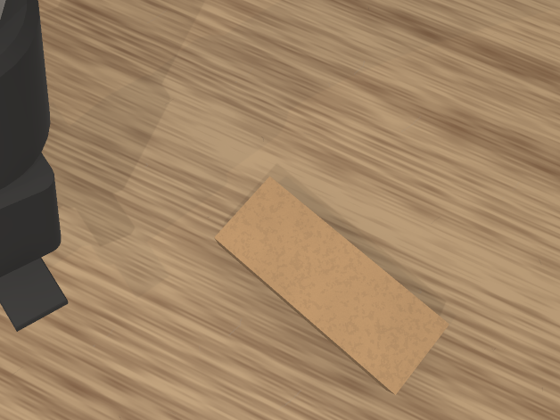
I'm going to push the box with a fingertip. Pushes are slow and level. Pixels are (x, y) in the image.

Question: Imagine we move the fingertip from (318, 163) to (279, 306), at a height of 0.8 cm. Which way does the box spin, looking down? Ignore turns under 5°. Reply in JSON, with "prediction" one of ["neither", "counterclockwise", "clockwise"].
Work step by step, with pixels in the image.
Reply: In the image, it goes mostly down.
The center of mass is at (327, 282).
The push's line passes left of the center of mass.
Pushing down, left of the center of mass, turns it counterclockwise.
Answer: {"prediction": "counterclockwise"}
